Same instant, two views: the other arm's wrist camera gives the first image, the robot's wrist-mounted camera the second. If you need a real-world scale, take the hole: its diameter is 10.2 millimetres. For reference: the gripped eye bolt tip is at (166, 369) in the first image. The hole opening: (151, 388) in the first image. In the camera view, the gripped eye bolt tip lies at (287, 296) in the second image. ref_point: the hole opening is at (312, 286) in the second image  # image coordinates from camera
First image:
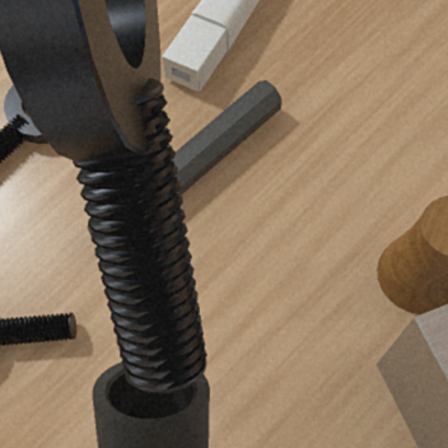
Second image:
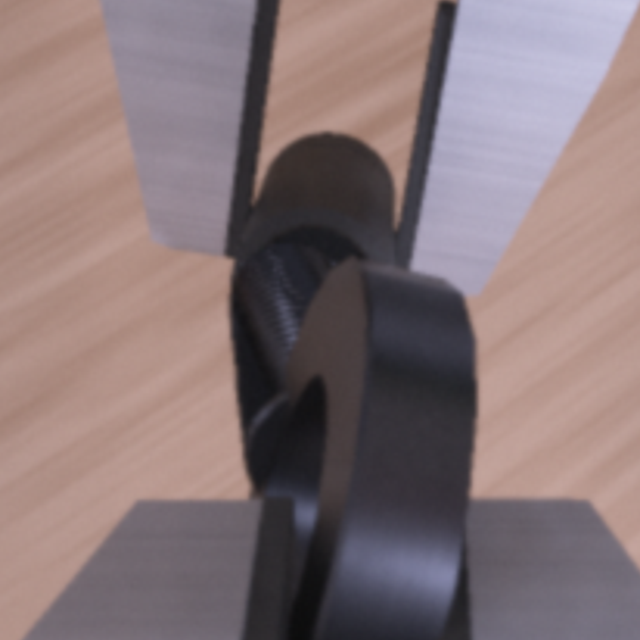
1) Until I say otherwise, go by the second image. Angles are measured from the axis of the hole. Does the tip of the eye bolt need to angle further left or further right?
Further right

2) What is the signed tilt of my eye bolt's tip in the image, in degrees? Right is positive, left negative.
-8°

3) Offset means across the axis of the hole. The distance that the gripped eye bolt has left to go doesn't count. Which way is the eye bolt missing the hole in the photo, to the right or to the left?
It's missing it to the left.

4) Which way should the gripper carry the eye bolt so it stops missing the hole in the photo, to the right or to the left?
It should carry it to the right.
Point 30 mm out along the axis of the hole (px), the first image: (139, 134)
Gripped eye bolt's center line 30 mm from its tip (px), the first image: (114, 109)
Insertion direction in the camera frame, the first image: [0.02, 0.85, 0.53]
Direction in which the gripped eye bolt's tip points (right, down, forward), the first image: [0.15, 0.83, 0.54]
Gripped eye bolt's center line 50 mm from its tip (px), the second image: (349, 603)
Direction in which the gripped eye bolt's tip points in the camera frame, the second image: [-0.15, -0.26, 0.95]
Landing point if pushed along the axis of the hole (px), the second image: (289, 286)
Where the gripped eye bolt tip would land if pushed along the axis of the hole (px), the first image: (167, 387)
